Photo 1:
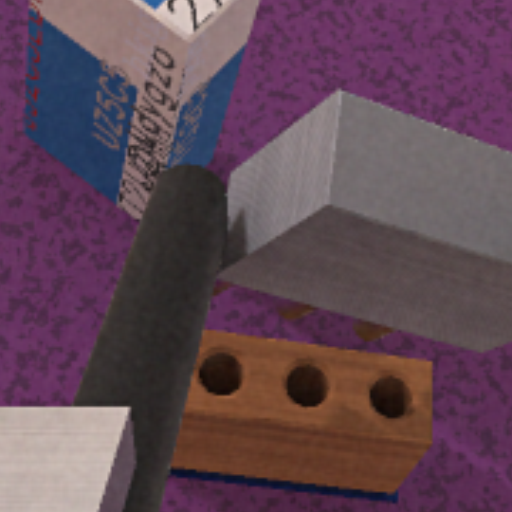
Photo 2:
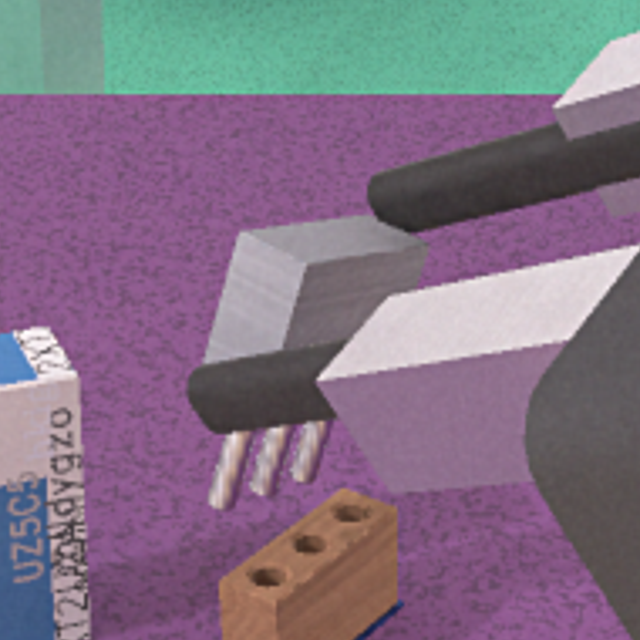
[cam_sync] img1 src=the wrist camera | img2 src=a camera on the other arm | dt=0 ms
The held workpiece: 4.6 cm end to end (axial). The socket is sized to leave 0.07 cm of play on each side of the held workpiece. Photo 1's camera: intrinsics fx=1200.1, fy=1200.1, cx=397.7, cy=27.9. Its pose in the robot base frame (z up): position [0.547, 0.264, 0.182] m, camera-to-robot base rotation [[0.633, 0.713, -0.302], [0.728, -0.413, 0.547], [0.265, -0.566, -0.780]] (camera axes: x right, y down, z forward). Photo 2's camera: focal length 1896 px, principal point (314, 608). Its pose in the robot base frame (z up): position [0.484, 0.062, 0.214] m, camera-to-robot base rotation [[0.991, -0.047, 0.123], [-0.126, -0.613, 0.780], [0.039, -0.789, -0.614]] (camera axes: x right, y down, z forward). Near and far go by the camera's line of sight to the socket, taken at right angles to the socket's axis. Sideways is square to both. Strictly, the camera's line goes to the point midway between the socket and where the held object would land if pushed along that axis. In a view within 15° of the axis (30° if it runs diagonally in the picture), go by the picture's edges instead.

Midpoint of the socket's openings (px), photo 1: (308, 383)
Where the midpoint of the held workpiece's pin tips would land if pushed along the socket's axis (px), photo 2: (265, 545)
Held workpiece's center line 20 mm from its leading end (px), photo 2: (295, 382)
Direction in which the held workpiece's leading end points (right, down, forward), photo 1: [-0.52, 0.41, 0.75]
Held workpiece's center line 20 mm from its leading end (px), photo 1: (364, 262)
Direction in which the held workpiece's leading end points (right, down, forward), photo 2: [-0.28, 0.85, 0.44]
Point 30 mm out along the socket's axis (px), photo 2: (307, 389)
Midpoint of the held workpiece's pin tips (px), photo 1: (289, 302)
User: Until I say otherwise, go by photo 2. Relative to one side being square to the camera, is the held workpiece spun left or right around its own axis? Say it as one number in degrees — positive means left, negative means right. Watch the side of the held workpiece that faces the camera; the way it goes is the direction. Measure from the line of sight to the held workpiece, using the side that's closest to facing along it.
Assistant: +29.6
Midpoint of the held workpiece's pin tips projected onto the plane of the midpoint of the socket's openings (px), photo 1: (273, 339)
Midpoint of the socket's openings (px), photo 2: (310, 541)
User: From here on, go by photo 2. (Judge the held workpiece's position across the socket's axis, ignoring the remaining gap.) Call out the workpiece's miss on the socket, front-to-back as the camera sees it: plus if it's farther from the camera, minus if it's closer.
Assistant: -1 mm
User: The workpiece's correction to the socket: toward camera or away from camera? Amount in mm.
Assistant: Away from camera, 1 mm.
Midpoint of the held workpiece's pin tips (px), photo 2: (262, 489)
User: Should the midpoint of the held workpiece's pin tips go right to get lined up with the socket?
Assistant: Yes
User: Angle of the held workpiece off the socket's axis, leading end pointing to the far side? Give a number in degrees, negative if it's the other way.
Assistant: -7.5
